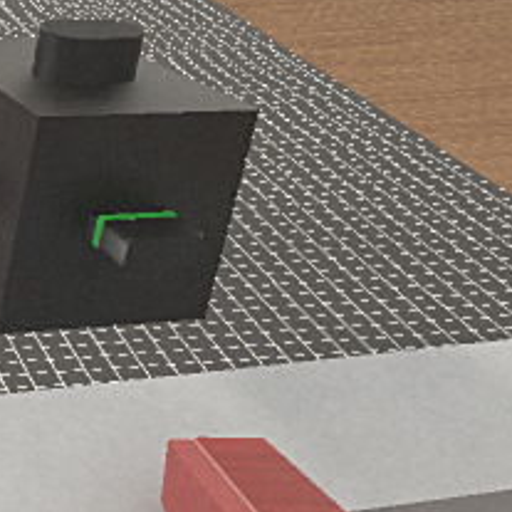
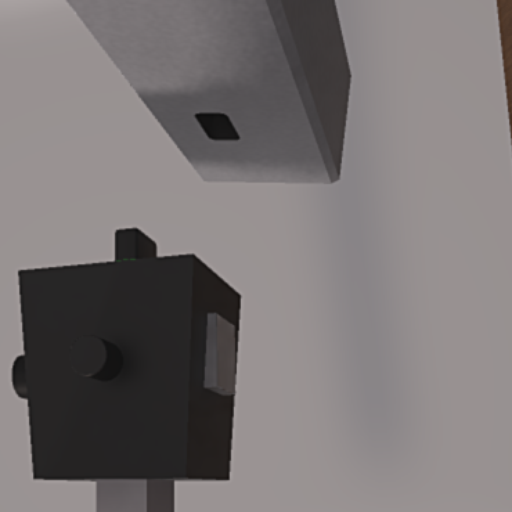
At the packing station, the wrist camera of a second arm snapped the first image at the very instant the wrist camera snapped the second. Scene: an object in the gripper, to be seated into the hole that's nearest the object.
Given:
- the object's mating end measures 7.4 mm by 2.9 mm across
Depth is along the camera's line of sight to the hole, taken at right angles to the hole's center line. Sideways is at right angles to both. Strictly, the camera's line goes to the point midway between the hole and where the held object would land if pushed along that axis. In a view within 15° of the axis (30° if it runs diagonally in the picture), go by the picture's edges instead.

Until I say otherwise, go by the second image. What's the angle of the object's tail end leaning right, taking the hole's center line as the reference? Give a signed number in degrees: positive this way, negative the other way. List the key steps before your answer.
Tip at (136, 236)
30 mm back along its center line: (136, 489)
If it were straight, that would be at (104, 487)
The difference has a component of 32.6 px right
At about 8.58 px/mm, that's 32.6 / 8.58 = 3.8 mm
Its tail end leans asin(3.8 / 30) = 7° that way, so its tip points left
So: 7

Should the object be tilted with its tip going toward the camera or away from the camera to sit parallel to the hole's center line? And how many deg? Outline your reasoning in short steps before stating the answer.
If it were straight, the object would be seen about 76° from end-on
It's seen about 74° from end-on
Its tail end leans 76 - 74 = 2° toward the camera, so its tip points away from the camera
So: Toward, 2°

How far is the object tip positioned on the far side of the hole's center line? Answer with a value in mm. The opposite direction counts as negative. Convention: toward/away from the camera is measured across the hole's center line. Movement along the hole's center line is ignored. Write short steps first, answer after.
The second image: tip at (136, 236), hole at (217, 127)
The first image: tip at (163, 252), hole at (283, 432)
Let g be the gap along the axis, d the offset away from the second image's camera, and s the offset to the right in the second image
s ≈ -8.1 mm
In the second image it looks 13.4 mm out along the axis: 0.93 g + 0.36 d + 0.01 s = 13.4
In the first image it looks 2.7 mm across the axis (right is positive): 0.88 d - 0.48 s = 2.7
Solving: g = 15.0 mm, d = -1.3 mm
So: -1.3

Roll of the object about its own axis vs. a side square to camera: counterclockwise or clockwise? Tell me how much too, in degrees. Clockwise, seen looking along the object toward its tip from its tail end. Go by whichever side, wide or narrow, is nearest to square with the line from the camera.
Counterclockwise, 20°

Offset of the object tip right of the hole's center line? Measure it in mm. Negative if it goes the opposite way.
-8.1

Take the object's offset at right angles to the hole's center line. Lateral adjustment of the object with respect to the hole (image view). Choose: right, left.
Right

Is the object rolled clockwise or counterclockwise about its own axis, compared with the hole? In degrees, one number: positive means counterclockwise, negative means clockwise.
1

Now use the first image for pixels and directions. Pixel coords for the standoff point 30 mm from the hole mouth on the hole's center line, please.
(91, 224)

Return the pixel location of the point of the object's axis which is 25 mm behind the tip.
(17, 137)

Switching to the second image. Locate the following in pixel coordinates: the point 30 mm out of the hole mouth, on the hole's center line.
(188, 370)

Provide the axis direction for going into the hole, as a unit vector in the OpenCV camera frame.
[0.12, -0.99, 0.07]

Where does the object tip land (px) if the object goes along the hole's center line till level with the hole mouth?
(151, 115)

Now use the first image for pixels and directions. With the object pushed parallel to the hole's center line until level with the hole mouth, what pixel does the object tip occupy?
(270, 363)

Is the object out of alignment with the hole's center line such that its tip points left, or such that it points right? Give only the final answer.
Right

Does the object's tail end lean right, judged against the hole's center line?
No
